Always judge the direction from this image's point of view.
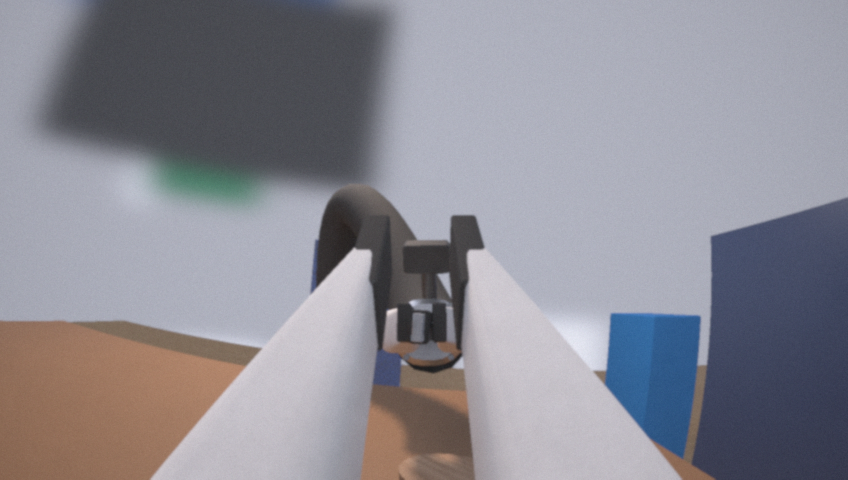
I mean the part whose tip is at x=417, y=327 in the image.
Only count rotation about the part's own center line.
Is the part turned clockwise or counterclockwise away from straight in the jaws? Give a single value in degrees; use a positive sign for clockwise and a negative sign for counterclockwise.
5
